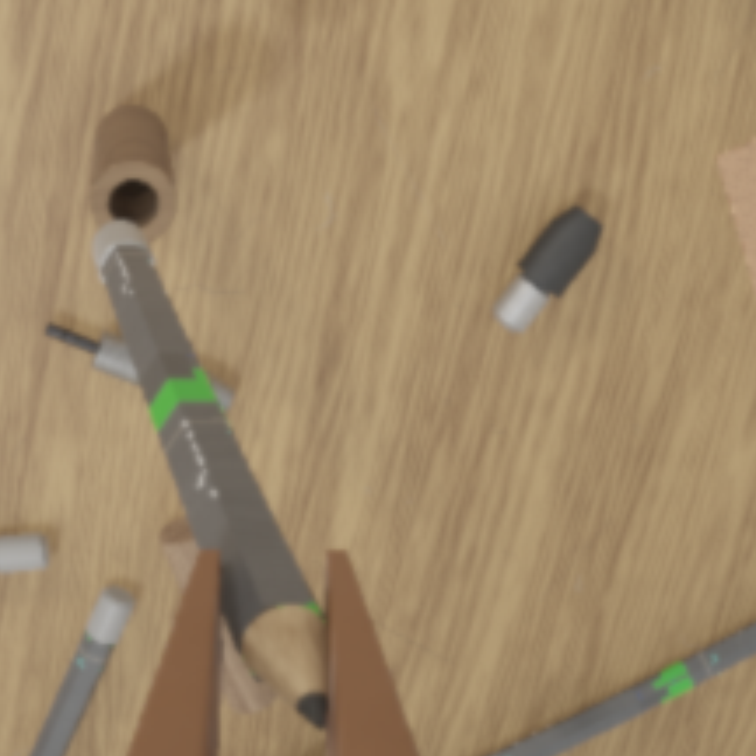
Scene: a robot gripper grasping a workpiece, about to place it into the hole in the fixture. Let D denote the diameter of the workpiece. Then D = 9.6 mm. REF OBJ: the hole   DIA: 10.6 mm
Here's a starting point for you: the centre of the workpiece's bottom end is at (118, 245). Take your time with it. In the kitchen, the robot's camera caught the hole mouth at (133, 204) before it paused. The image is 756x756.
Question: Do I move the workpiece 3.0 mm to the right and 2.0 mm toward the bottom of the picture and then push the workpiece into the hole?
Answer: No. Swing the workpiece's back end 7 degrees to the left, pivoting on its leading end. Then make that move, and slide it straight in.
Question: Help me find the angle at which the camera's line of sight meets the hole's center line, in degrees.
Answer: 15 degrees
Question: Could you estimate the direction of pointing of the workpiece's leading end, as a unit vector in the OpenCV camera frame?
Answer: [-0.22, -0.21, 0.95]
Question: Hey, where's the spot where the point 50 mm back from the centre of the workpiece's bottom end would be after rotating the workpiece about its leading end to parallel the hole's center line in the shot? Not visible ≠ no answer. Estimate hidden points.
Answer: (118, 345)
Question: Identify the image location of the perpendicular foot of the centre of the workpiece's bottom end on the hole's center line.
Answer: (135, 256)
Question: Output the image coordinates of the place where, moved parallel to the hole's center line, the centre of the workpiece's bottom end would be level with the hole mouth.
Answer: (118, 194)
